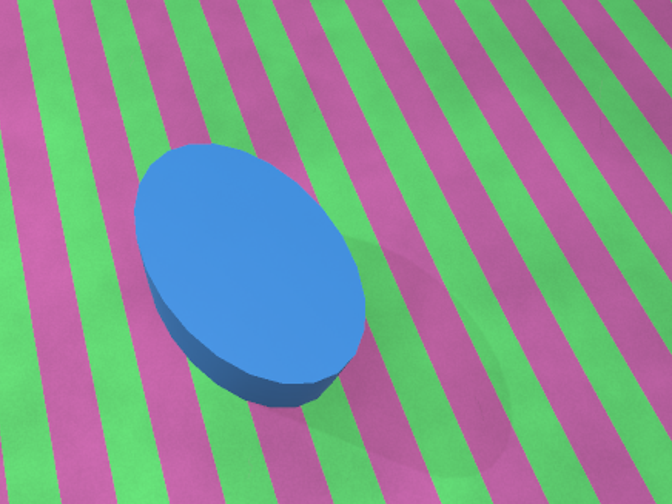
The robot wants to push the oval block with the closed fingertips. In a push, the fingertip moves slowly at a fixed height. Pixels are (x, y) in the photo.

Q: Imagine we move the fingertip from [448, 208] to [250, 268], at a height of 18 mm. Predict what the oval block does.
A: It slides along with almost no turn.

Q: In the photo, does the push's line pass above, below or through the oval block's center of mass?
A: Through it

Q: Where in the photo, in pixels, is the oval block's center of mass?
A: [243, 275]

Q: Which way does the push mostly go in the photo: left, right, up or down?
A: left
